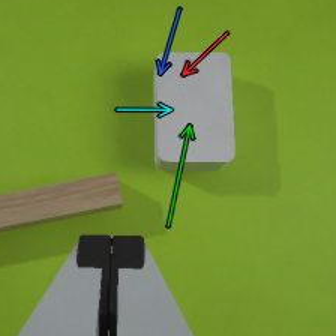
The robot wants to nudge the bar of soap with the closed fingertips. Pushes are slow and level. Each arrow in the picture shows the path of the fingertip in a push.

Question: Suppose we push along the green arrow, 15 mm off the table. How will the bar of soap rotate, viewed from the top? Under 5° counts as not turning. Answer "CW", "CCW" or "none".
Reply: none
